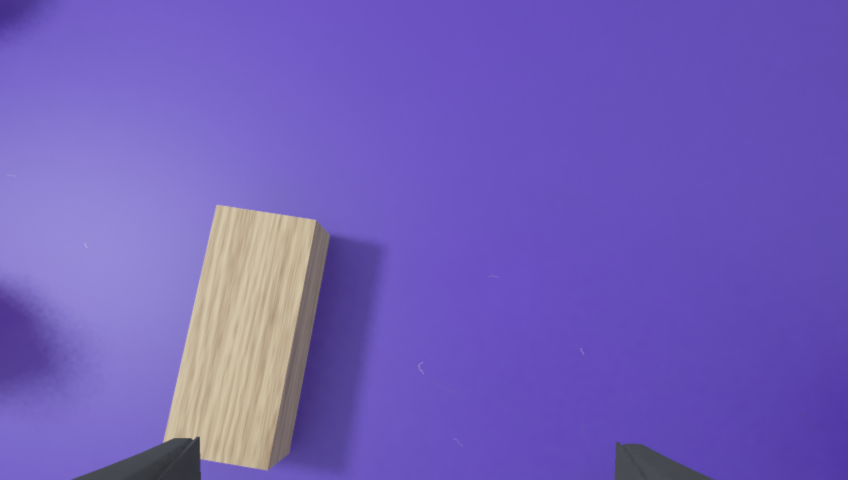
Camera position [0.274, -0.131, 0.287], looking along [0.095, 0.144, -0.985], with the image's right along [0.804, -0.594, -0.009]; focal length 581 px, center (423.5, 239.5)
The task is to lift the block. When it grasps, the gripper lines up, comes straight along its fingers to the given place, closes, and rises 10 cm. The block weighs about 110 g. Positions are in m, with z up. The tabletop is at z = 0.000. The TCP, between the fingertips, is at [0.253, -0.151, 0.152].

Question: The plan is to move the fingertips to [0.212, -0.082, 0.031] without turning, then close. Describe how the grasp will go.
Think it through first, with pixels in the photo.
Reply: Open fingertips: [144, 335] and [353, 337]
Their height above the table: 0.031 m
Way in: clear.
The fingers overlap it by 0.008 m from their tips.
Width at the pads: 0.047 m
Once gripped, the pads press on it about 10° from head-on.
Weight: about 110 g
Center of mass: [253, 333]
The pads can hold that.
Answer: It's held firmly, and lifts cleanly.
